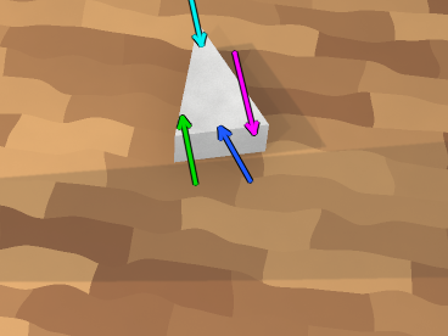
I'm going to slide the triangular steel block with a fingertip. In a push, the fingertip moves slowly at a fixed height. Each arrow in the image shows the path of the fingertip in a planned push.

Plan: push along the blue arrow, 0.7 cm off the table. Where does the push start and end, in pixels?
From [250, 180] to [220, 128]

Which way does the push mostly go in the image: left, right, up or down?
up

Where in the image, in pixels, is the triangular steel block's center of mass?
[212, 106]

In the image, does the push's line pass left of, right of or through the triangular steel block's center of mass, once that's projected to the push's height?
Through it

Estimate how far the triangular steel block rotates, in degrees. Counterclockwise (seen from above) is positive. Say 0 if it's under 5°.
0
